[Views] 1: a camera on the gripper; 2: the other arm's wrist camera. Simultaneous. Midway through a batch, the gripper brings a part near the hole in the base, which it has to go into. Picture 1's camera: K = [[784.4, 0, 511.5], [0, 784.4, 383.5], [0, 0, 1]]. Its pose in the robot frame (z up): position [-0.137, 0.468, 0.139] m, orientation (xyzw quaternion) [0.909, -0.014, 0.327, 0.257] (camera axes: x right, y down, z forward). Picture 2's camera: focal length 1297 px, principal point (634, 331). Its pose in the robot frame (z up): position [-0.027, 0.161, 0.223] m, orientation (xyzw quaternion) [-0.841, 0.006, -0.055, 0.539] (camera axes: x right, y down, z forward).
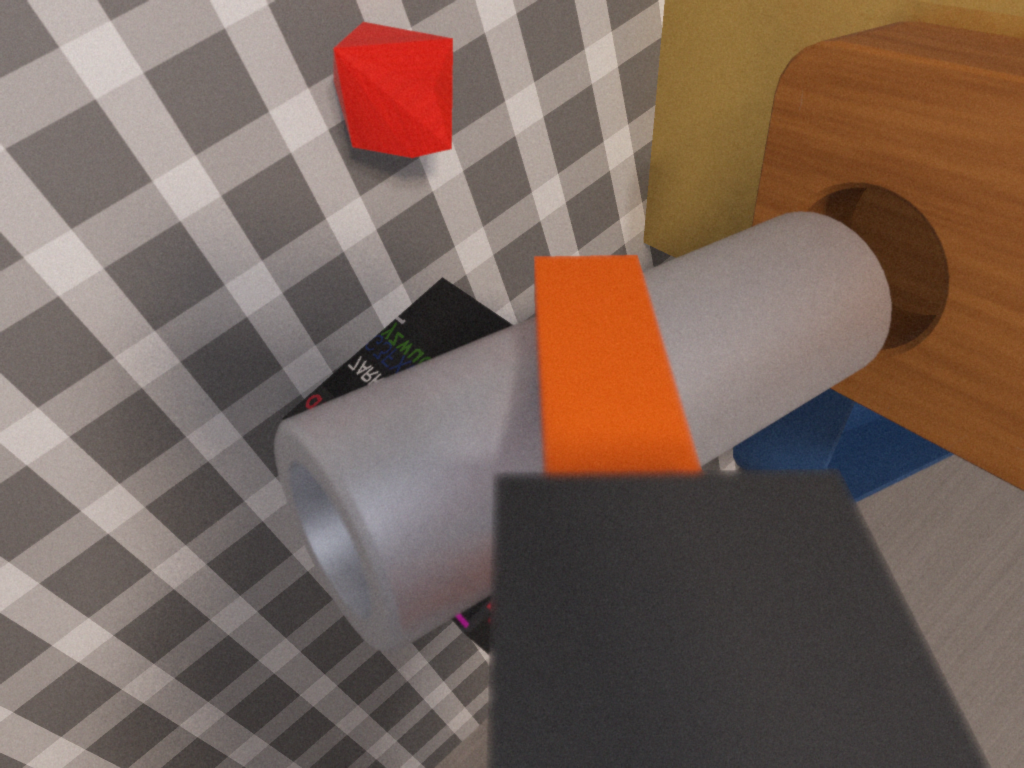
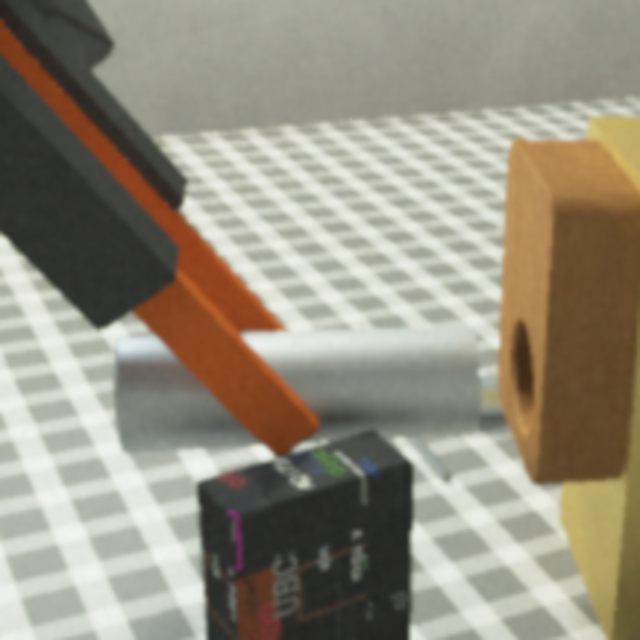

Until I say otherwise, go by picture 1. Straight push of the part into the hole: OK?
Yes. It's lined up and straight, so slide it straight in.
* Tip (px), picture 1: (808, 297)
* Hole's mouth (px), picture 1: (857, 273)
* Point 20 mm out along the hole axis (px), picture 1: (773, 315)
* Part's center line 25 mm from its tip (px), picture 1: (689, 357)
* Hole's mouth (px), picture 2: (522, 376)
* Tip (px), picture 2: (471, 379)
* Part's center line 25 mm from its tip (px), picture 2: (362, 384)
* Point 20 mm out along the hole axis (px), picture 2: (436, 380)
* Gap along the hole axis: 11.8 mm
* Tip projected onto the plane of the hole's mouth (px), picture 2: (522, 377)
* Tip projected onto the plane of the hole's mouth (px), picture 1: (856, 273)
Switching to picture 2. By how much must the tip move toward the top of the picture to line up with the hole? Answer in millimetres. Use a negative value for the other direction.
0.1
